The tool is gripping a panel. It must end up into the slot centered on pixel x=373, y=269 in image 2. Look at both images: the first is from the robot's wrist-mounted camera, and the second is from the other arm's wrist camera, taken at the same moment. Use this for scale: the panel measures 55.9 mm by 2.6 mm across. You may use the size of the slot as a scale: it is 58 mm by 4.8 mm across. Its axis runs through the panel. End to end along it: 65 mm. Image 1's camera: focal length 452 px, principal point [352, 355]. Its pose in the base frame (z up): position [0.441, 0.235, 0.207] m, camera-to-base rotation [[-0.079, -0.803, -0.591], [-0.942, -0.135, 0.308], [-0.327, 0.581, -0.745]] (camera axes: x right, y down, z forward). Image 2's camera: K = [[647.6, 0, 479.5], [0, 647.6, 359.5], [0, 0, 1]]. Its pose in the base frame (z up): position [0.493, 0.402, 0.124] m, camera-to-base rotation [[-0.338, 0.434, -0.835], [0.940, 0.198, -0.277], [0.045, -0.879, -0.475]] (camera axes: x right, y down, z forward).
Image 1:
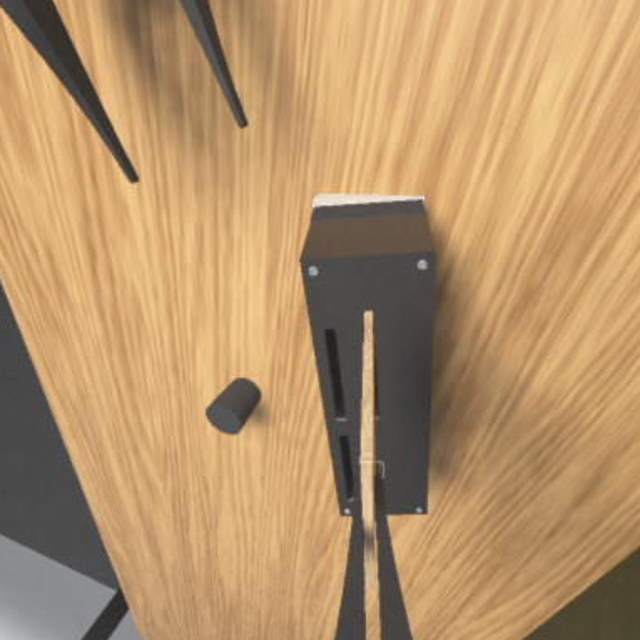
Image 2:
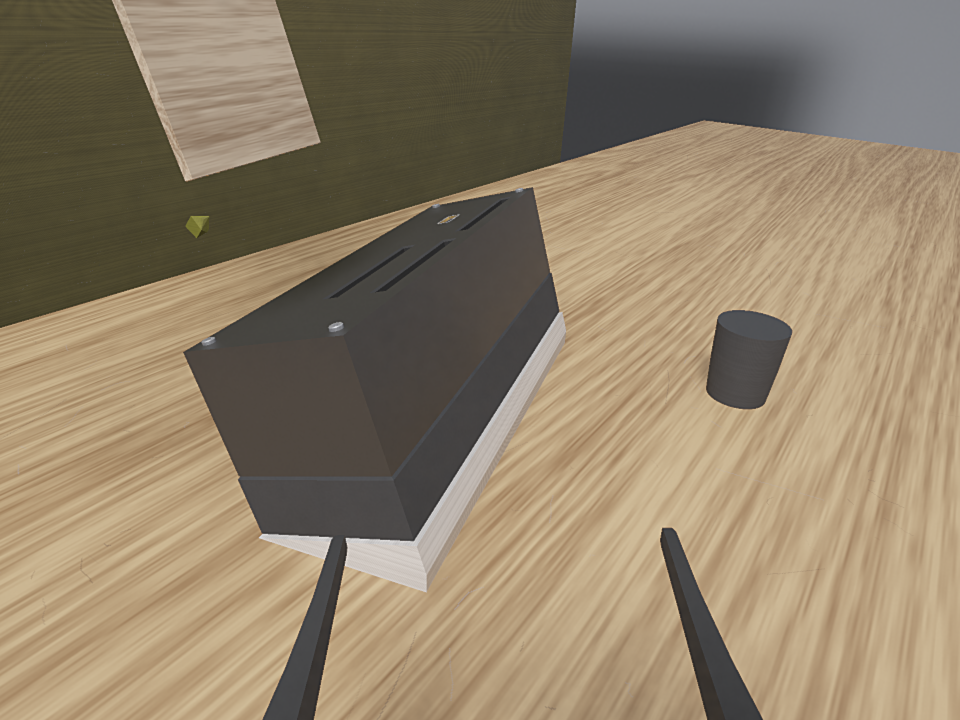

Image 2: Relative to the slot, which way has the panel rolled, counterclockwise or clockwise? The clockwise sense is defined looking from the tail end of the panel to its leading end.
Clockwise
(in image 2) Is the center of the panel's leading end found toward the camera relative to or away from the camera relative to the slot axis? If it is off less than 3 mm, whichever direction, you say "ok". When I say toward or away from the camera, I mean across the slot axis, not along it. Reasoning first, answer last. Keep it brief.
Image 2: leading end at [261, 160], slot at [373, 269]
Image 1: leading end at [370, 376], slot at [371, 376]
Let g be the gap along the axis, d the offset away from image 2's camera, and s the offset to the right in image 2
s ≈ -22.8 mm
In image 2 it looks 38.3 mm out along the axis: 0.98 g + 0.2 d + 0.01 s = 38.3
In image 1 it looks -0.6 mm across the axis (right is positive): 0.63 d - 0.78 s = -0.6
Solving: g = 45.3 mm, d = -29.2 mm
Final answer: Toward
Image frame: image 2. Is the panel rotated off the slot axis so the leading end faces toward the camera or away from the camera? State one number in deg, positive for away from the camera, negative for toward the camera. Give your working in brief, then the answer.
Leading end at [261, 160]
30 mm back along its center line: [221, 47]
If it were straight, that would be at [221, 47]
The difference has a component of 0.1 px toward the camera
At about 0.63 px/mm, that's 0.1 / 0.63 = 0.2 mm
Its tail end leans asin(0.2 / 30) = 0° that way
Final answer: 0
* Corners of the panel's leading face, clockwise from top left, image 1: [364, 311], [372, 311], [374, 429], [368, 429]
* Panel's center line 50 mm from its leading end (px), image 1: [369, 486]
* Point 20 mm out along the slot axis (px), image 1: [371, 403]
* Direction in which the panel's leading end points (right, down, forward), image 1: [0.04, -0.59, 0.81]
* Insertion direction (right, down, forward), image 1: [0.03, -0.59, 0.80]
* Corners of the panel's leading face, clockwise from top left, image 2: [185, 181], [314, 144], [320, 143], [193, 179]
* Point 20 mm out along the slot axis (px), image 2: [356, 214]
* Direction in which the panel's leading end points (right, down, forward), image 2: [0.23, 0.90, 0.38]
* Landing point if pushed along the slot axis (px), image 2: [313, 307]
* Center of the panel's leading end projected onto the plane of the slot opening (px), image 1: [370, 312]
